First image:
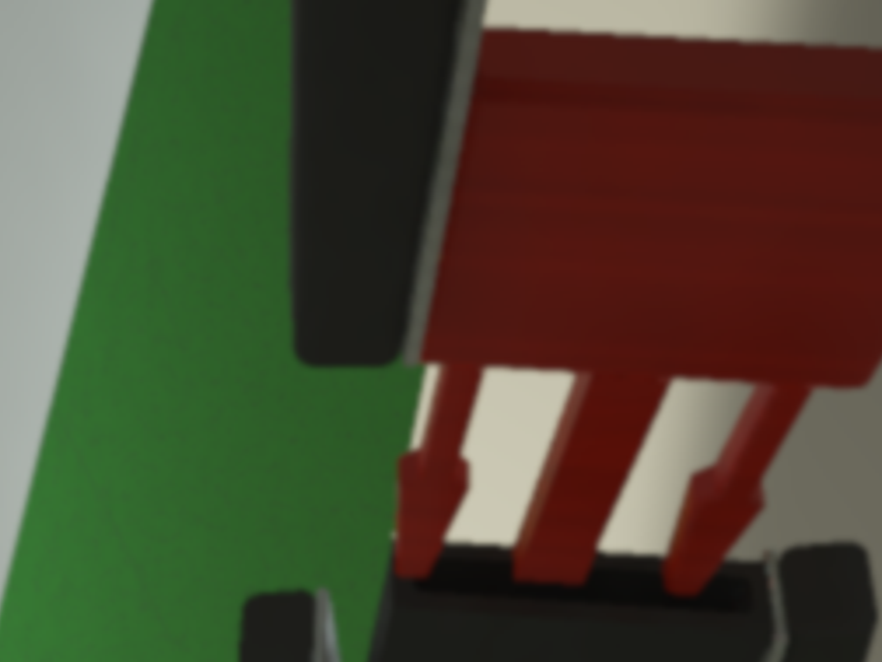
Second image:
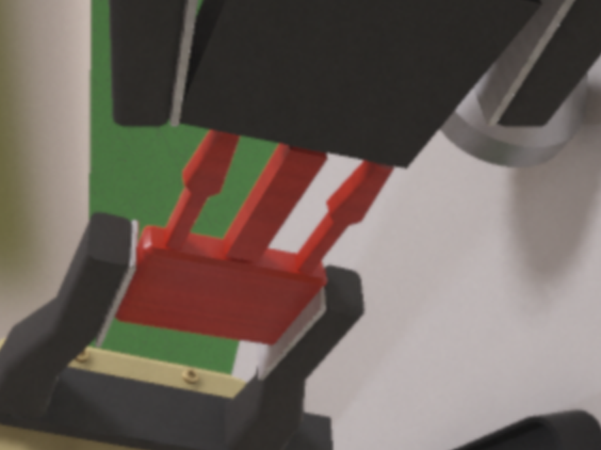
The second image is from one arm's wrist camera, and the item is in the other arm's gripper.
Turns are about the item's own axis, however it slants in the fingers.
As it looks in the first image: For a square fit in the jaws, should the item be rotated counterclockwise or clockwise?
counterclockwise
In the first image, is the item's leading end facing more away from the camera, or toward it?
away
